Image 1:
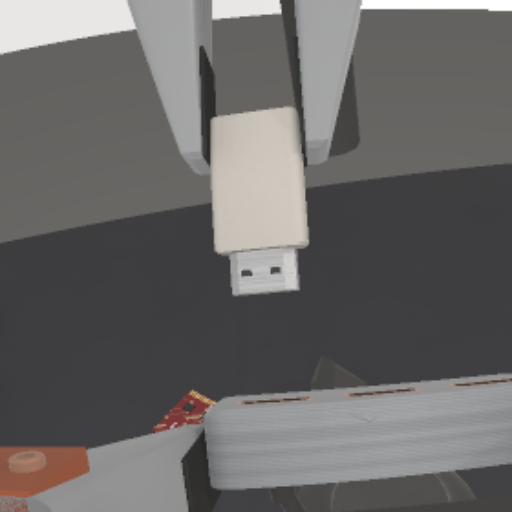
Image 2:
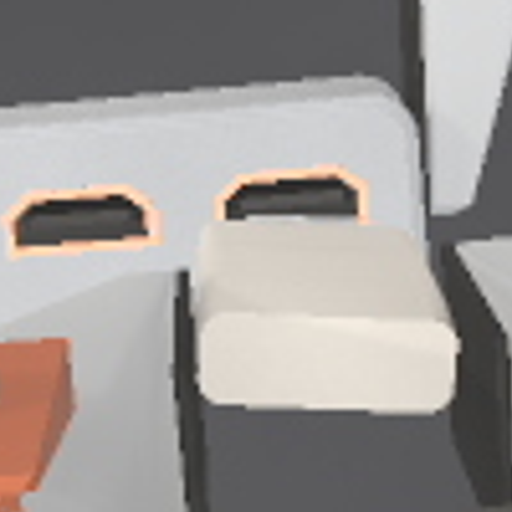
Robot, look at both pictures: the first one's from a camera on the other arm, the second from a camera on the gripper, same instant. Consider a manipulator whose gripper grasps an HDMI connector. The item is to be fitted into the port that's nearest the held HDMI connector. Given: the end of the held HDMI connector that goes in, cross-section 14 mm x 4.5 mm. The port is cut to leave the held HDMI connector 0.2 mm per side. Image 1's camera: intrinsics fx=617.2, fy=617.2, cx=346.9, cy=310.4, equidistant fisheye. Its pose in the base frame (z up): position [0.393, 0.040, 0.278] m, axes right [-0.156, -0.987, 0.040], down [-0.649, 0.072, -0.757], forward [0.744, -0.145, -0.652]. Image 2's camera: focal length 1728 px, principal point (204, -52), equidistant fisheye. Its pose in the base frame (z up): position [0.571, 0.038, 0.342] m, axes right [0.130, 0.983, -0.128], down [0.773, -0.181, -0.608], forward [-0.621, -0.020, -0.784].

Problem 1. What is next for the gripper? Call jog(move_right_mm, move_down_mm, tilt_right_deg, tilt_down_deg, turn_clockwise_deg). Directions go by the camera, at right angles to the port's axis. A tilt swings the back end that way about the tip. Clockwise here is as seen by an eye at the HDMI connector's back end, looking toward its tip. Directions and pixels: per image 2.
jog(0.0, 1.5, 0, 0, -8)
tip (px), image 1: (264, 292)
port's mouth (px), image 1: (274, 401)
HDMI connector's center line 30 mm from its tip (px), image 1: (256, 154)
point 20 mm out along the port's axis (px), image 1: (267, 306)
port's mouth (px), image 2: (291, 201)
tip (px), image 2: (301, 238)
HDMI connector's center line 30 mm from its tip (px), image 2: (321, 329)
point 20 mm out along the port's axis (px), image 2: (300, 246)
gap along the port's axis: 22.9 mm
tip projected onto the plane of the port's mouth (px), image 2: (291, 187)
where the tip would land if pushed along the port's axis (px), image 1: (273, 401)
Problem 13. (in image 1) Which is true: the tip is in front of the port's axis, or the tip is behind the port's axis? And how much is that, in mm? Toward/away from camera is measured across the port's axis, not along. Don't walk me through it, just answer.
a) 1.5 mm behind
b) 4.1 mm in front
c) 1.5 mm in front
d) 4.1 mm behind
c
